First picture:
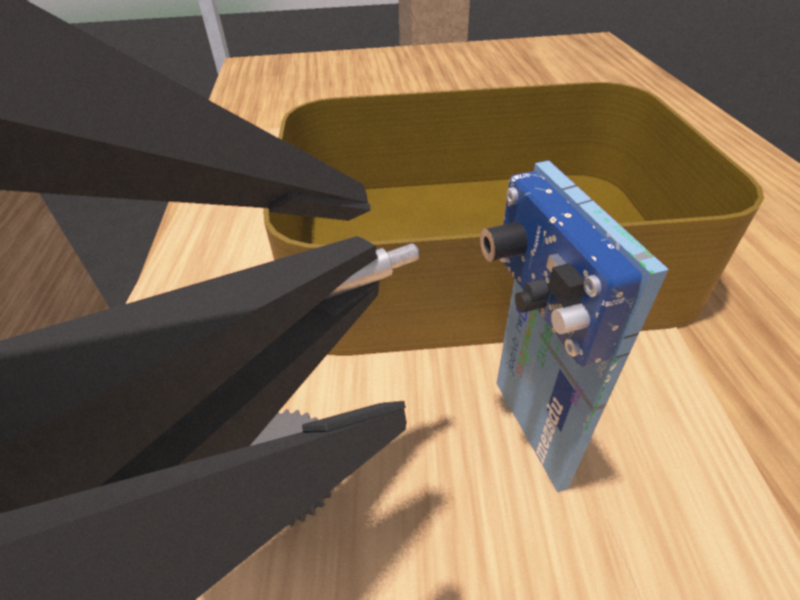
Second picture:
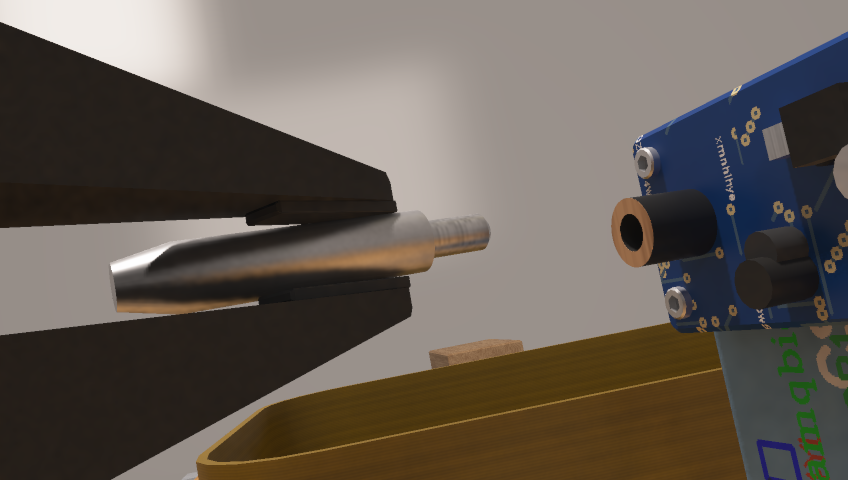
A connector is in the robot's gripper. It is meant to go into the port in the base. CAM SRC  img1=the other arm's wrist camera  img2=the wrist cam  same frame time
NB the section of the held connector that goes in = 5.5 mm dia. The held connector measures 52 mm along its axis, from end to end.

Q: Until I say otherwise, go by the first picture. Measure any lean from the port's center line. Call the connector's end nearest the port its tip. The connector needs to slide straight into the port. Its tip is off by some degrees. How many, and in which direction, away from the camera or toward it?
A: 7 degrees, away from the camera.
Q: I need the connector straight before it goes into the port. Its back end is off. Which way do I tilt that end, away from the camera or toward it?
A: Away from the camera.
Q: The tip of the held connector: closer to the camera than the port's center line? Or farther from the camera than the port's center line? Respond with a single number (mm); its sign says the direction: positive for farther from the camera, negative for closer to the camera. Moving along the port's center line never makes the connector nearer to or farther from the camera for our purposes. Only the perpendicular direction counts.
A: -2
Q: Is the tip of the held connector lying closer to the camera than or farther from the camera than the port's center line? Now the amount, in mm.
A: 2 mm closer
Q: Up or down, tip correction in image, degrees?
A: Down 7°
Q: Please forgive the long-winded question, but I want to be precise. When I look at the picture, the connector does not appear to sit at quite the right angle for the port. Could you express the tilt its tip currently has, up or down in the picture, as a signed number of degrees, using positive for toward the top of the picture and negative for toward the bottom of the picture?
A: +7°
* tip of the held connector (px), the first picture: (416, 251)
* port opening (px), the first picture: (487, 245)
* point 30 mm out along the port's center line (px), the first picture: (402, 263)
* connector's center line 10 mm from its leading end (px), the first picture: (388, 260)
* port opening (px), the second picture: (631, 232)
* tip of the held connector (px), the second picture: (483, 231)
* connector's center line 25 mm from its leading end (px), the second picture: (327, 255)
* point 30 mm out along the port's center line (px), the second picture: (458, 261)
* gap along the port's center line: 25 mm
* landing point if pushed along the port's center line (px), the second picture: (626, 209)
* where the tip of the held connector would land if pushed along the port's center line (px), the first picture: (488, 235)
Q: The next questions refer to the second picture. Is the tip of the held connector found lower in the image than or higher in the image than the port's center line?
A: higher
